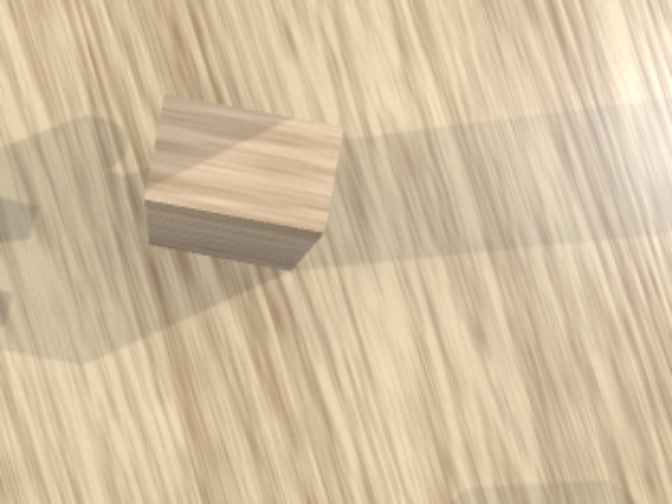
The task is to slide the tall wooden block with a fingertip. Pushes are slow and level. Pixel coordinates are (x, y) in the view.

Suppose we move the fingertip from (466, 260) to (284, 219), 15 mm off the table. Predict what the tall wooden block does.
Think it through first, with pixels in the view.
In the view, it goes mostly left.
The center of mass is at (235, 192). Projected to the push's height, it's at (230, 206).
The push's line passes through the center of mass.
Pushing left, through the center of mass, slides it with almost no turn.
Answer: It slides along with almost no turn.
